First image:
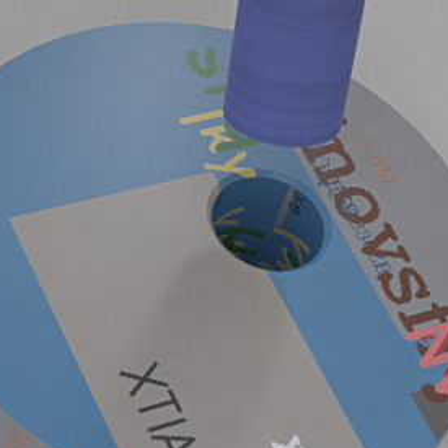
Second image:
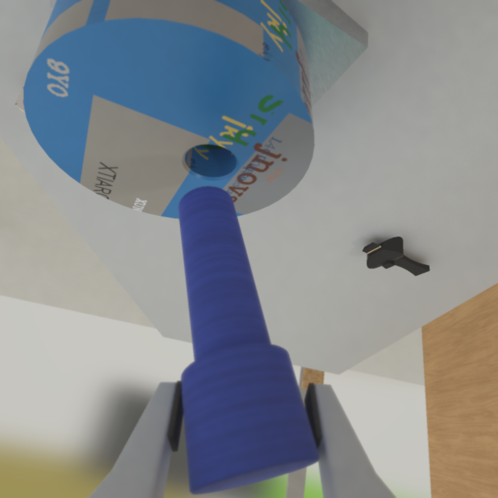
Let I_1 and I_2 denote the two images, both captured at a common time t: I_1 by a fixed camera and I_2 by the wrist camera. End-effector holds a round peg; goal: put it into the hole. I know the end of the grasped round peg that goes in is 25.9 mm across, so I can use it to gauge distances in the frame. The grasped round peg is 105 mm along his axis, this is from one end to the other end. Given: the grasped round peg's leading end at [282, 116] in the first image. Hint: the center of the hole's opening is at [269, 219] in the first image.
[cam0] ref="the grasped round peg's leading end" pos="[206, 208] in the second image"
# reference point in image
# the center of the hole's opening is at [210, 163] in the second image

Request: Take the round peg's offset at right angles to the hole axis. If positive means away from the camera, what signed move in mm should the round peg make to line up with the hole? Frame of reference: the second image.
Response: +6.4 mm
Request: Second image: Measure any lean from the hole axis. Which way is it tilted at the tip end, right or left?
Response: left
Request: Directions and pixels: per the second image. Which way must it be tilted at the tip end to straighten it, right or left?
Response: right
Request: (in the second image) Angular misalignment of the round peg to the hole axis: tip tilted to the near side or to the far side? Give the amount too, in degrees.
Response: Far side, 17.7°
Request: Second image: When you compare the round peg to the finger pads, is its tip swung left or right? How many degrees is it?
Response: Left, 12.4°
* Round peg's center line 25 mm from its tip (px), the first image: [299, 10]
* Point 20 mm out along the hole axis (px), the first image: [292, 164]
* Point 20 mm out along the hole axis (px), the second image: [208, 196]
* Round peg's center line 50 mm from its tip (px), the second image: [223, 299]
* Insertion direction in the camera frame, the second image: [0.01, -0.92, 0.40]
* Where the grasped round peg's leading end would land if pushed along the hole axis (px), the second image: [210, 155]
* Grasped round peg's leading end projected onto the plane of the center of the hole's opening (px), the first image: [248, 202]
